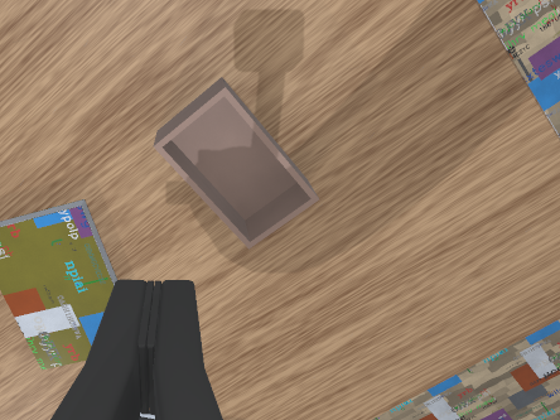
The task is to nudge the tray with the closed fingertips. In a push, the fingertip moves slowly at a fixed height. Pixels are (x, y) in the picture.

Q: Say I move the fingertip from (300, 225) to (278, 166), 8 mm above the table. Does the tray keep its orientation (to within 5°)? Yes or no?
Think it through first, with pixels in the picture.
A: In the picture, it goes mostly up.
The center of mass is at (235, 161).
The push's line passes right of the center of mass.
Pushing up, right of the center of mass, turns it counterclockwise.
Answer: No
